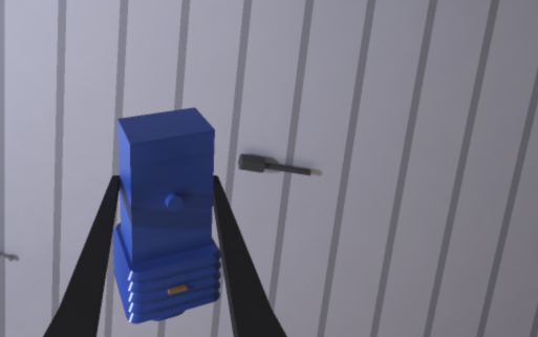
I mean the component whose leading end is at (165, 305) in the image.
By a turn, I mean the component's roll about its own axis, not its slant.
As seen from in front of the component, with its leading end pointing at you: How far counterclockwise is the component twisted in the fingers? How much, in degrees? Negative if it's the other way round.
-18.2
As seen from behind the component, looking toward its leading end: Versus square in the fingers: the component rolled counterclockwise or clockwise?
counterclockwise
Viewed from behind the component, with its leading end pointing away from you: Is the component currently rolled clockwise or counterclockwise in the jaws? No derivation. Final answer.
counterclockwise
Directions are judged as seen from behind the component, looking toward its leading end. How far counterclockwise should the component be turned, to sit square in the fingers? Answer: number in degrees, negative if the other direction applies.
-18.2
